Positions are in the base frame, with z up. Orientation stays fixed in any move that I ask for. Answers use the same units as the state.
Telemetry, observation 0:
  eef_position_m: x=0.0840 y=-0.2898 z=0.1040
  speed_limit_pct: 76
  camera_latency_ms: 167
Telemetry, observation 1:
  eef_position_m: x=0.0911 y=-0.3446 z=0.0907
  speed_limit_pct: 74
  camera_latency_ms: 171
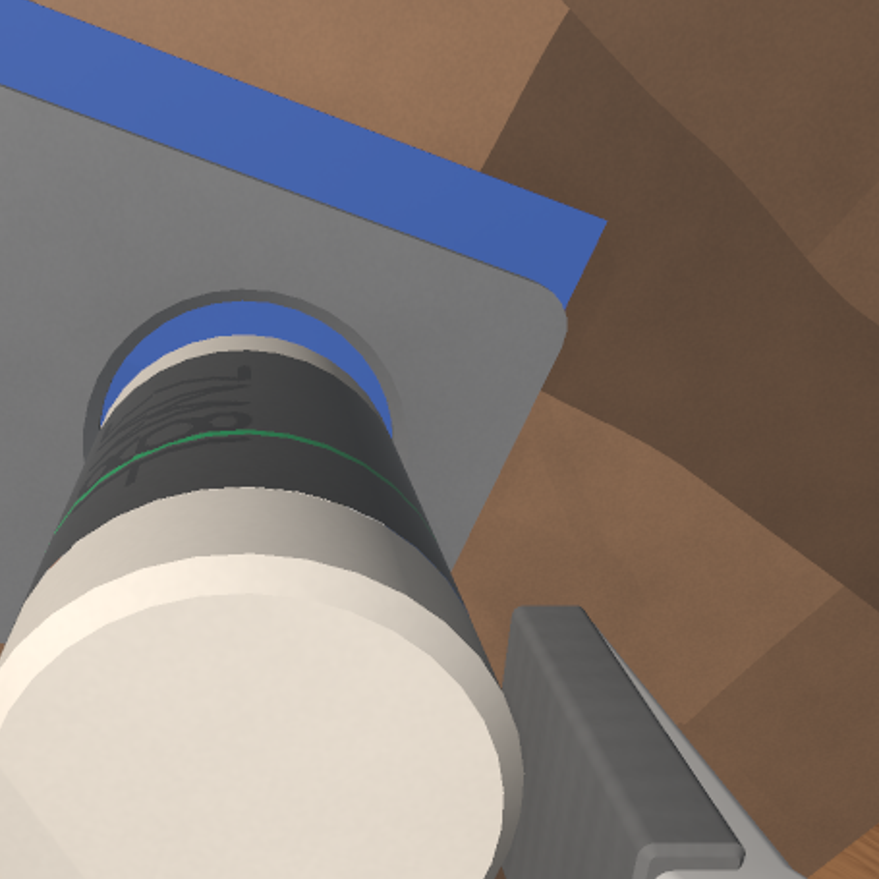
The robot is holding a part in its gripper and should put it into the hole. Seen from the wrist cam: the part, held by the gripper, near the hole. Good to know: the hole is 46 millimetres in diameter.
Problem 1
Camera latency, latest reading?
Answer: 171 ms
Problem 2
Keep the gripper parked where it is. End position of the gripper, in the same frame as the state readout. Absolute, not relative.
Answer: x=0.0911 y=-0.3446 z=0.0907
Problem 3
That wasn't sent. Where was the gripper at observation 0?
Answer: x=0.0840 y=-0.2898 z=0.1040
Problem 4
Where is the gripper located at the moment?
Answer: x=0.0911 y=-0.3446 z=0.0907
